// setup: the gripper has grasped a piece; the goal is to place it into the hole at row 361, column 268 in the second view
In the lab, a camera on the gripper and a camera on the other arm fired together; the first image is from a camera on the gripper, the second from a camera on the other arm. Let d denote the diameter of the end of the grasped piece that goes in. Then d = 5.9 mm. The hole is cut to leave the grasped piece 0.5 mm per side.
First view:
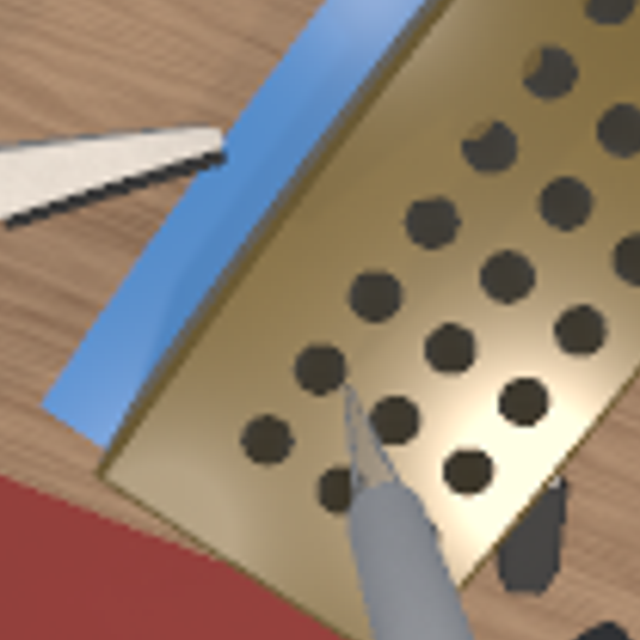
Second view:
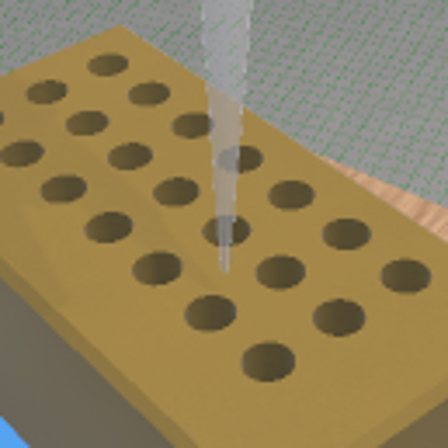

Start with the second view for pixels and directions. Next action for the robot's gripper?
Tilt the piece's tail end 5° left and 5° to the near side, pivoting on its tip. Move the piece 4.5 mm right and 12.5 mm to the near side. Then slide it straight in.
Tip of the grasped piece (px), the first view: (347, 388)
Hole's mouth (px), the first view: (267, 440)
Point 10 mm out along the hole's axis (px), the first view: (261, 465)
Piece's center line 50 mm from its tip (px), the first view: (399, 561)
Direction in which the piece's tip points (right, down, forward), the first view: [-0.18, -0.41, 0.89]
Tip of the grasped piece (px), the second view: (224, 270)
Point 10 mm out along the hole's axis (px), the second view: (264, 302)
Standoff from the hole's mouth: 4.5 mm
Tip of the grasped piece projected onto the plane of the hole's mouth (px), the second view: (227, 296)
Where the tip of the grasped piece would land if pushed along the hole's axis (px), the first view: (348, 378)
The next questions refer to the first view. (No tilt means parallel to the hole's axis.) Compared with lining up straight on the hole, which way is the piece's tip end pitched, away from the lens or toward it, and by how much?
Toward the lens, 2°
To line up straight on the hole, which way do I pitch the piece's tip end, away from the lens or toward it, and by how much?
Away from the lens, 2°
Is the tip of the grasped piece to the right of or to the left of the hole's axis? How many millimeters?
Right, 9.0 mm
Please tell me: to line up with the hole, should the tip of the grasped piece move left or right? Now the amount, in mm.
Left, 9.0 mm
